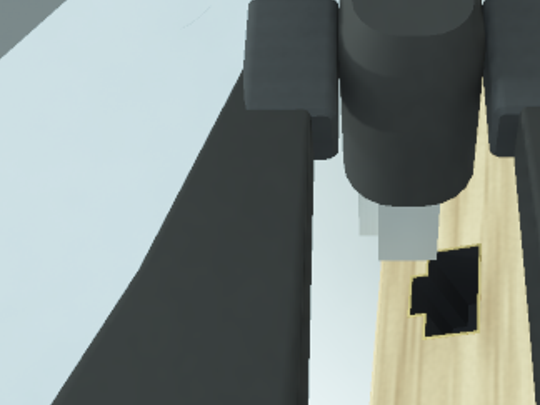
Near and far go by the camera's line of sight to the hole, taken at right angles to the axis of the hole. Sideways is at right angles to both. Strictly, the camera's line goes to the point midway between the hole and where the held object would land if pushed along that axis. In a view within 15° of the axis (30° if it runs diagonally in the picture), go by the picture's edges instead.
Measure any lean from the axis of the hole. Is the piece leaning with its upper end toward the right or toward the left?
Its upper end is leaning toward the right.

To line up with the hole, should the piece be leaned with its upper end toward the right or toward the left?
Its upper end should be leaned toward the left.

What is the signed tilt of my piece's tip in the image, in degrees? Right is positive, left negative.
-20°

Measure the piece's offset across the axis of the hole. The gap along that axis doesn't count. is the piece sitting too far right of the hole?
yes

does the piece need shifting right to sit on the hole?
no

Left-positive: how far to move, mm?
1 mm

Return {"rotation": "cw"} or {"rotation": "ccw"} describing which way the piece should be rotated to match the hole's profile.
{"rotation": "cw"}

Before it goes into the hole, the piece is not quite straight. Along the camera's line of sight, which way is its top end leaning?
Toward the camera

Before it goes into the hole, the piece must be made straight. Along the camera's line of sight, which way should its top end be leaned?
Away from the camera

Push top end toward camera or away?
away
